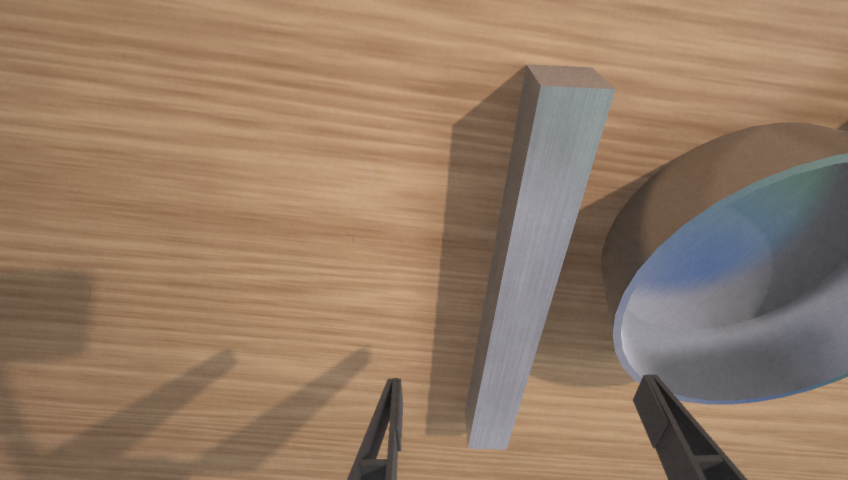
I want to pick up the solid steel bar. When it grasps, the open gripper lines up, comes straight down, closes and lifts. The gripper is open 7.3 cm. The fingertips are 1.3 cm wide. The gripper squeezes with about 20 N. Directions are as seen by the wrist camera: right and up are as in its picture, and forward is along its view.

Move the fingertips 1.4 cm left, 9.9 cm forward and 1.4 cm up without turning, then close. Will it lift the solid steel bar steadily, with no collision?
No.
